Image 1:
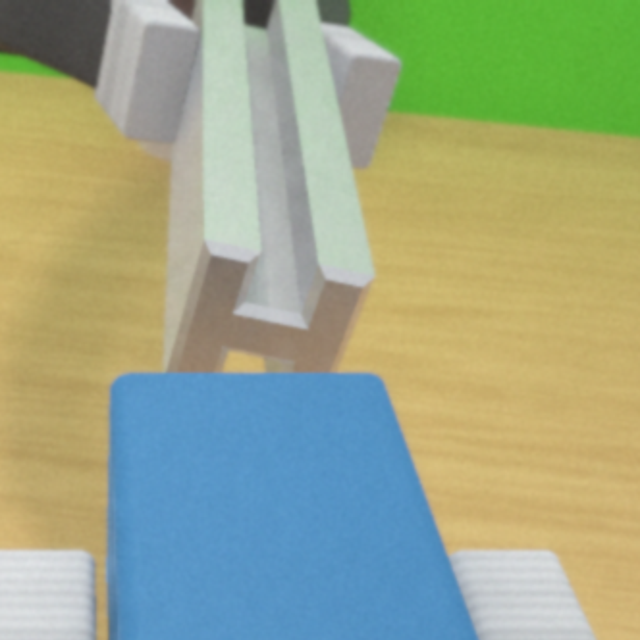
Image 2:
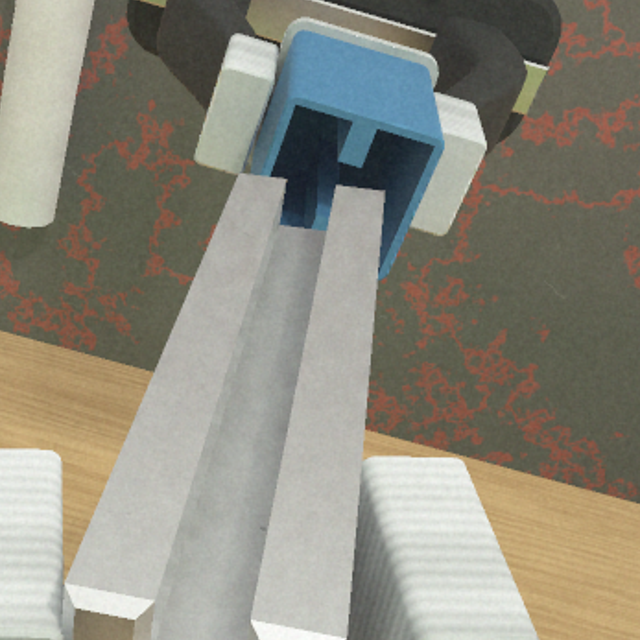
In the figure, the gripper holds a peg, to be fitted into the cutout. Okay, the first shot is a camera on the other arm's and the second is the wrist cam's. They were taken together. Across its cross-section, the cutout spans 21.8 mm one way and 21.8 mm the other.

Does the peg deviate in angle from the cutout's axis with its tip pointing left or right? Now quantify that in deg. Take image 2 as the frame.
Right, 3 deg
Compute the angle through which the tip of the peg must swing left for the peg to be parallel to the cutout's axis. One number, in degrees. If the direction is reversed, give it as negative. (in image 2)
3
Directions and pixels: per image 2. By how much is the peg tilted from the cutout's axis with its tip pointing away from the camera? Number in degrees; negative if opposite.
3
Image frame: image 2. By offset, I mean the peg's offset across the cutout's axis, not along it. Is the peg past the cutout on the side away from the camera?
No
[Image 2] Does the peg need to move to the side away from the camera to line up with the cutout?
Yes
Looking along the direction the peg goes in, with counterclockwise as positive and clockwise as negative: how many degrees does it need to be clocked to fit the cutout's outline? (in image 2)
-11°
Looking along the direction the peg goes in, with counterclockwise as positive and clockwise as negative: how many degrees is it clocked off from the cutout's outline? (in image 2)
11°
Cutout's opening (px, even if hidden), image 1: [237, 484]
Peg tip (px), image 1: [264, 337]
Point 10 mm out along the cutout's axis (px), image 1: [227, 427]
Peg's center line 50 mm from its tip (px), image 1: [251, 156]
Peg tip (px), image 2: [300, 248]
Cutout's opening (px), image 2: [338, 191]
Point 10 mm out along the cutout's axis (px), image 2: [338, 216]
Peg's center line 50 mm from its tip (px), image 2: [259, 416]
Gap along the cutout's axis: 27.6 mm
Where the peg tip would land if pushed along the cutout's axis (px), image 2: [304, 177]
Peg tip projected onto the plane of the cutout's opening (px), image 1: [298, 478]
